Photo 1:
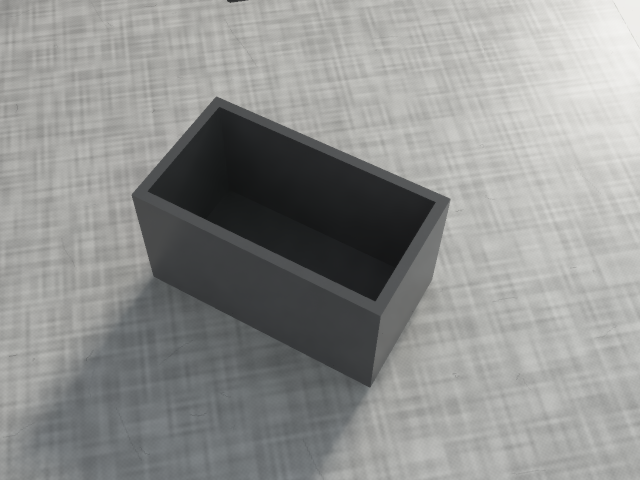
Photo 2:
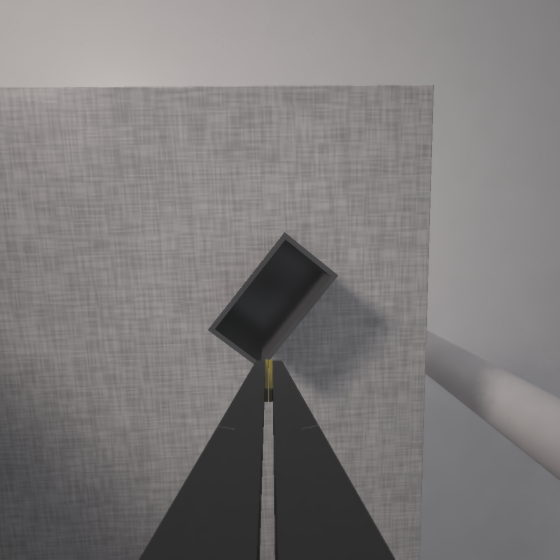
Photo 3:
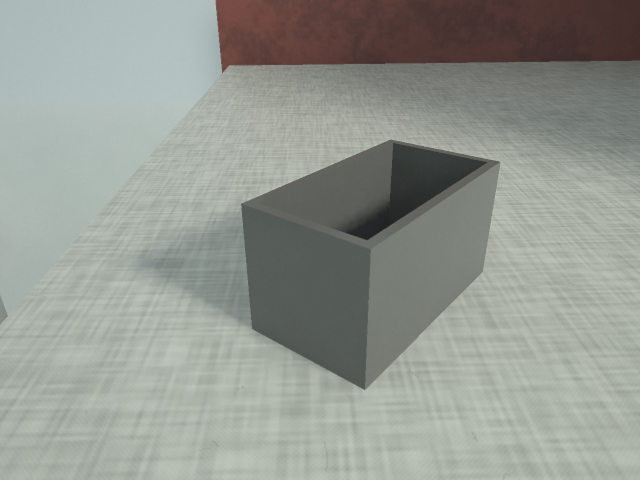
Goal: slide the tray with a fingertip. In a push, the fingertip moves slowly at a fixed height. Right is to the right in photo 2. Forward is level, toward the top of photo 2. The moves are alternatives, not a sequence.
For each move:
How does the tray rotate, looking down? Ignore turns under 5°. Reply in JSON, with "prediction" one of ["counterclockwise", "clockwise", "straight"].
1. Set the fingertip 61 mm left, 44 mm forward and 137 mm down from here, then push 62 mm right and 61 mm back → {"prediction": "counterclockwise"}
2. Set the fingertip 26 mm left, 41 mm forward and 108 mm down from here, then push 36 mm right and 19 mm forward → {"prediction": "clockwise"}
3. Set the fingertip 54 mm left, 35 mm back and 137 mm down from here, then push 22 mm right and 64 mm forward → {"prediction": "clockwise"}
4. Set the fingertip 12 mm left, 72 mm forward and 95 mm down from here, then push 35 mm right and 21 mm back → {"prediction": "clockwise"}
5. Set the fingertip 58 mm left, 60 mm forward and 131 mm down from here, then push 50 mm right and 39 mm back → {"prediction": "straight"}
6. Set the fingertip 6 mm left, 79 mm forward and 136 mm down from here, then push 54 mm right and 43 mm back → {"prediction": "clockwise"}
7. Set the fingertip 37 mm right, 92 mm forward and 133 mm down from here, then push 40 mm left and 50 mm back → {"prediction": "counterclockwise"}
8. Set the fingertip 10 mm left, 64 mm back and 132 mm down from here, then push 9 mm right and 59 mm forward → {"prediction": "straight"}
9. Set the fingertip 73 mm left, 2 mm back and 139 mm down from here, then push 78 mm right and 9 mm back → {"prediction": "counterclockwise"}
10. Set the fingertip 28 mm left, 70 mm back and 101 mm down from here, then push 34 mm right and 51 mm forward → {"prediction": "counterclockwise"}
